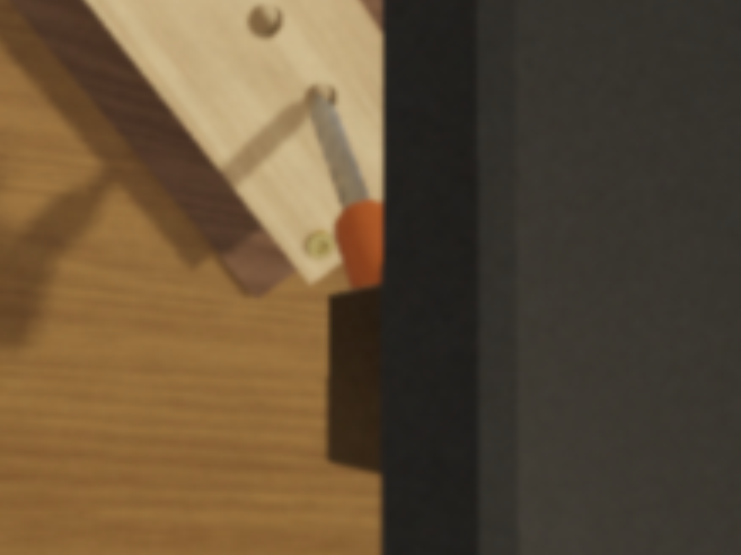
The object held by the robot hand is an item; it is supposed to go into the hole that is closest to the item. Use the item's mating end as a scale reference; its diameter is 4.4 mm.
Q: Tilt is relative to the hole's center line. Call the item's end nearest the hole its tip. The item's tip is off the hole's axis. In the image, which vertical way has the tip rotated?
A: Up
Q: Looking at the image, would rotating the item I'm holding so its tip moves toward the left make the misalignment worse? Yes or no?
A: No
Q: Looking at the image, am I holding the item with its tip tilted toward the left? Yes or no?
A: No
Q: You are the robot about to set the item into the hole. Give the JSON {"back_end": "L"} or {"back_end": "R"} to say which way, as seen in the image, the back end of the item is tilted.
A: {"back_end": "L"}
